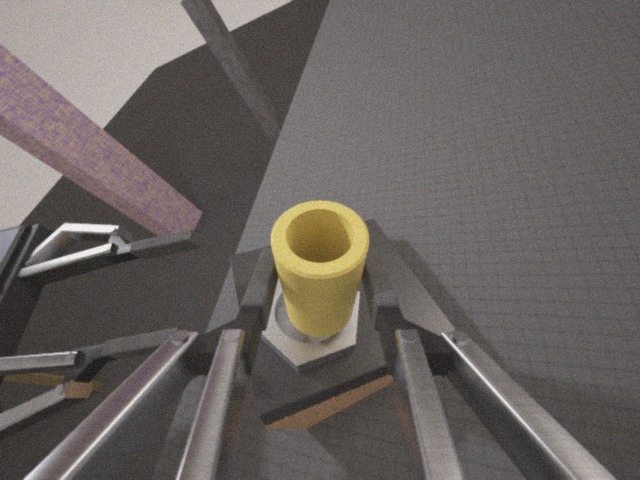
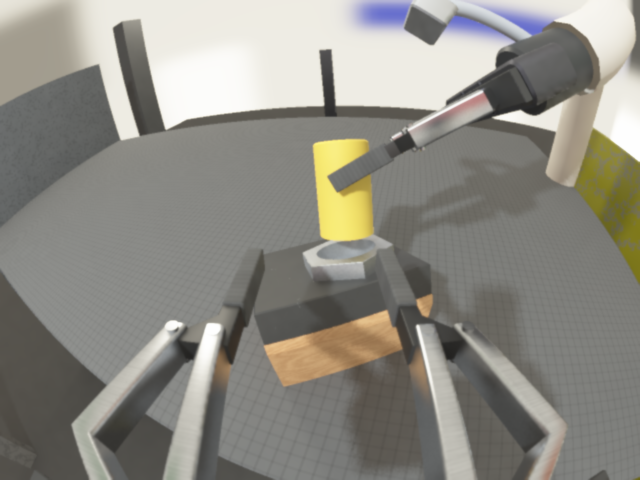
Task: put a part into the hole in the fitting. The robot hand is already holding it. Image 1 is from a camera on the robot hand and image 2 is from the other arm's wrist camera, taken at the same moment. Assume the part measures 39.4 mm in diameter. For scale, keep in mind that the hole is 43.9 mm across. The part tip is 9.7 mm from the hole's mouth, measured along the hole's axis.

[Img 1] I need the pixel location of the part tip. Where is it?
[320, 303]
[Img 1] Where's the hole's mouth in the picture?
[309, 308]
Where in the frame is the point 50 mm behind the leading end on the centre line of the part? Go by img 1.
[320, 257]
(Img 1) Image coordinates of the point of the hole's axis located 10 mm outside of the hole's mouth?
[309, 300]
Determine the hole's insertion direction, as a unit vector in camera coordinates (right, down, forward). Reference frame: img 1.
[0.00, 0.69, 0.73]
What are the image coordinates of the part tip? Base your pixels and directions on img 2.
[347, 233]
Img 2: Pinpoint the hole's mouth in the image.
[345, 248]
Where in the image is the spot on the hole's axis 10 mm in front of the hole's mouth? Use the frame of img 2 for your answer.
[343, 235]
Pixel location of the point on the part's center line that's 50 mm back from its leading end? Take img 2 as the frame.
[342, 165]
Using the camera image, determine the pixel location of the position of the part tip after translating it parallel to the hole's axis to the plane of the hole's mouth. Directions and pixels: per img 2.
[349, 245]
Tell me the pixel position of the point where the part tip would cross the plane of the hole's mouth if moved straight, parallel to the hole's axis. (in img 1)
[320, 311]
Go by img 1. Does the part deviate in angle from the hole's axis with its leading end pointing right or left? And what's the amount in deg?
0°
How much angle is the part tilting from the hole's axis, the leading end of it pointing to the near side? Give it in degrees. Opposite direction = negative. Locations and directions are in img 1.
-6
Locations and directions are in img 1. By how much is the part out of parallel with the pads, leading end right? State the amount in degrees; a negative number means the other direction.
0
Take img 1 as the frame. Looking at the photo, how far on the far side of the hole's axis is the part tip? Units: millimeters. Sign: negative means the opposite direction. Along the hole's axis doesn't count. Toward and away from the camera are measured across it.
-2.6
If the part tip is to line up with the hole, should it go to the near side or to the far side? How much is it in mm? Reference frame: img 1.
far side, 2.6 mm
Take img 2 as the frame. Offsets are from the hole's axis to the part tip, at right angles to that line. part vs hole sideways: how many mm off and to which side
2.9 mm, right
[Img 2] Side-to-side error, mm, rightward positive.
2.9 mm
